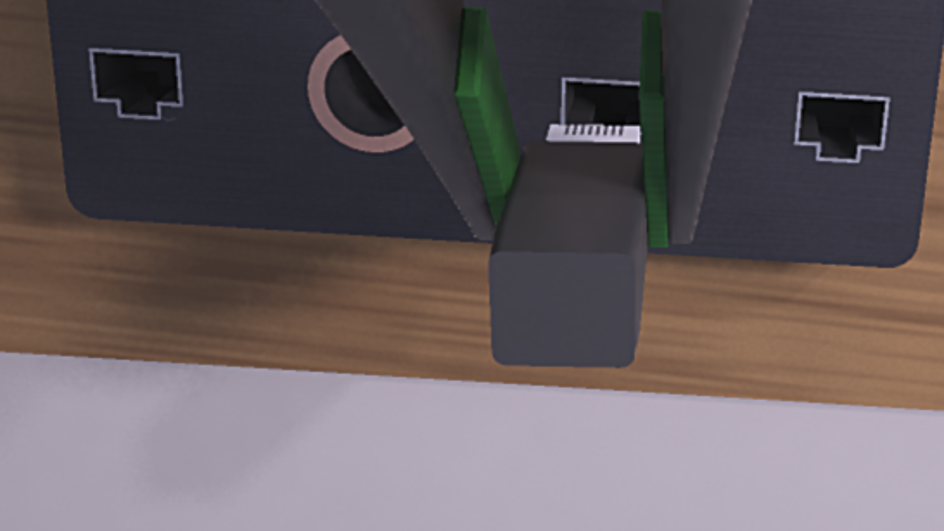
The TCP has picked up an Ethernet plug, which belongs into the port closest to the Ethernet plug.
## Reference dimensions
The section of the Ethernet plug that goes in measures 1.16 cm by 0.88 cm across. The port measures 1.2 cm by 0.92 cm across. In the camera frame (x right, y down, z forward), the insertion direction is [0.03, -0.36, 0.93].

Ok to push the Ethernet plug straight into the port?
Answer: Not yet. Twist the Ethernet plug 2.3° clockwise, as seen from its back end. Then push it straight in.

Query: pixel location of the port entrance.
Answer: [606, 106]

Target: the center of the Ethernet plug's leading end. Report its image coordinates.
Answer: [595, 148]

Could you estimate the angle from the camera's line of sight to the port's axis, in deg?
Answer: 17.7°

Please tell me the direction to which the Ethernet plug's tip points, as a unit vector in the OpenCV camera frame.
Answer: [0.01, -0.38, 0.93]

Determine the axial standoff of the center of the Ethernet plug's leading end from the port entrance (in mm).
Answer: 18.4 mm

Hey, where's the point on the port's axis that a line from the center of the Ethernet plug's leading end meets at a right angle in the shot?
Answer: [595, 147]

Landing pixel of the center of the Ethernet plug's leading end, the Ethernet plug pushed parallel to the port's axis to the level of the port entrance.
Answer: [606, 107]

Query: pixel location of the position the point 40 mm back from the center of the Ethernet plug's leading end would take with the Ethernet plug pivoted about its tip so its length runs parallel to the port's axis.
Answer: [563, 270]
